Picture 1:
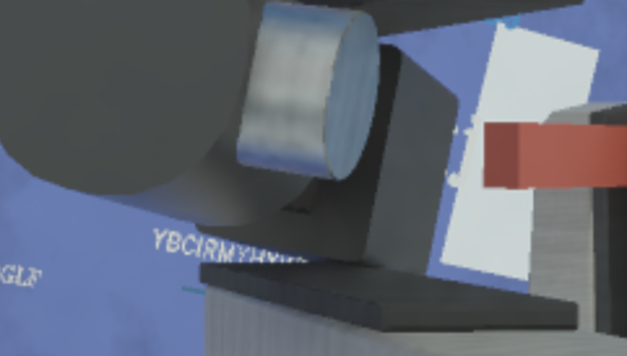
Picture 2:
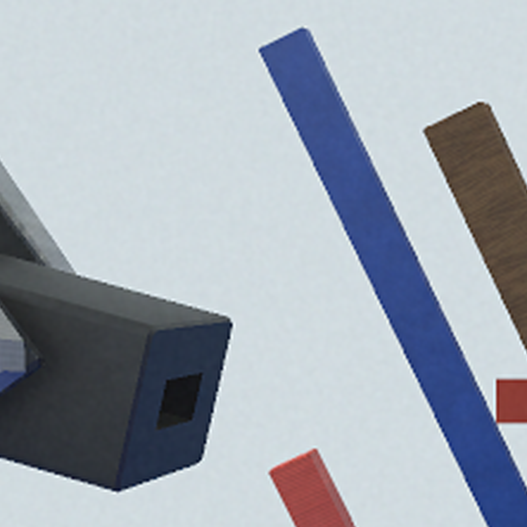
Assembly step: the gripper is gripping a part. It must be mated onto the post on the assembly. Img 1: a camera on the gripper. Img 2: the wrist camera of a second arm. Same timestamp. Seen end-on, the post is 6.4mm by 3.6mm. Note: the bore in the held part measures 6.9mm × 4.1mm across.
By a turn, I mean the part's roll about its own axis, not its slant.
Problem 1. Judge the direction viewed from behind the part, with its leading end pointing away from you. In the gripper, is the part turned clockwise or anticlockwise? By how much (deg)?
clockwise, 8°
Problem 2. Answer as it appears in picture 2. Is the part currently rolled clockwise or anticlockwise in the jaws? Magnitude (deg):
anticlockwise, 8°
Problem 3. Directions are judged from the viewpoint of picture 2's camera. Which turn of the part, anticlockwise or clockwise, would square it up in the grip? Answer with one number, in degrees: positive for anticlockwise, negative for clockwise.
-8
